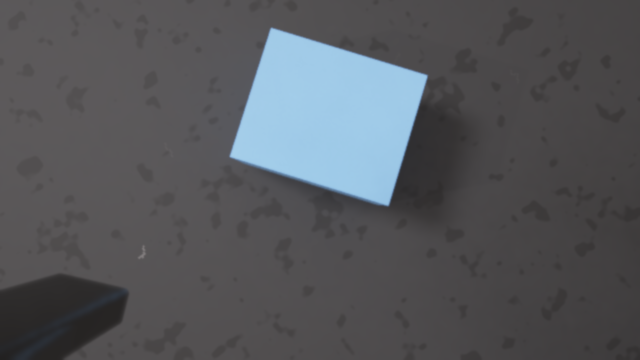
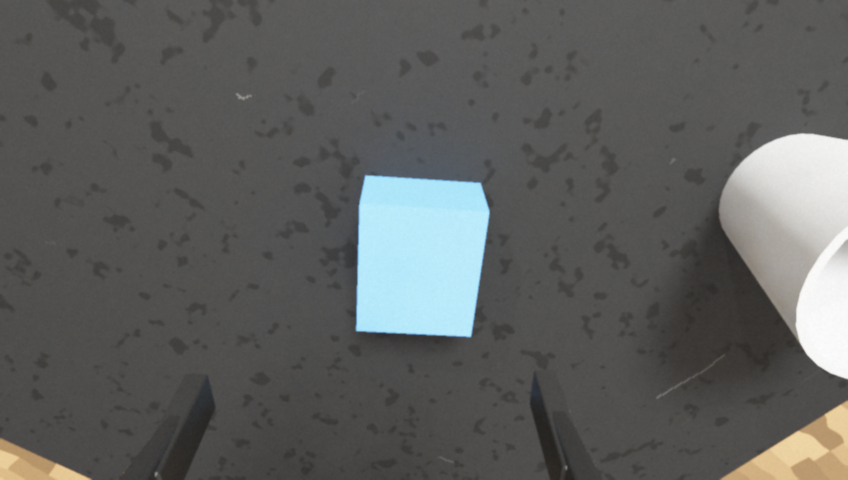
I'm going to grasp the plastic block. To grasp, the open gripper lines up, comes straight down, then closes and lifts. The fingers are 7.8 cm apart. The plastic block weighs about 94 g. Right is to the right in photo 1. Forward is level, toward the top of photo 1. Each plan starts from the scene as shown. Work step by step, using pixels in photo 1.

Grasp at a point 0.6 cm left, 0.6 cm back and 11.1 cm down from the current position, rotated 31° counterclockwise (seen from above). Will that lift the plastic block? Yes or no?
Open fingertips: (216, 62) and (273, 240)
Their height above the table: 1.8 cm
Way in: clear.
The fingers overlap it by 1.4 cm from their tips.
They meet a corner or a slope.
That's too steep for friction to hold.
Answer: No

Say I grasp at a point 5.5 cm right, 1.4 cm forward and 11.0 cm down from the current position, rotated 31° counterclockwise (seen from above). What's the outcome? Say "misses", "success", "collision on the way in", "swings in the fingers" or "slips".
Open fingertips: (362, 16) and (423, 193)
Their height above the table: 1.9 cm
Way in: clear.
The fingers overlap it by 1.2 cm from their tips.
They meet a corner or a slope.
That's too steep for friction to hold.
Answer: slips

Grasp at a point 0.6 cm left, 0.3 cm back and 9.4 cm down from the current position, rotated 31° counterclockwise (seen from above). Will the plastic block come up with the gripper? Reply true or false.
Open fingertips: (205, 40) and (268, 237)
Their height above the table: 3.5 cm
Way in: clear.
Between the pads: nothing. They close 0.4 cm short of it.
Answer: false

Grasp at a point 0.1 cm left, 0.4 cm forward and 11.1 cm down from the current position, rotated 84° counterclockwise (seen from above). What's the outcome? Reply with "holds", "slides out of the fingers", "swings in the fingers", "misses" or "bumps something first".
Open fingertips: (169, 97) and (346, 157)
Their height above the table: 1.8 cm
Way in: a finger hits the plastic block at (355, 141).
Answer: bumps something first
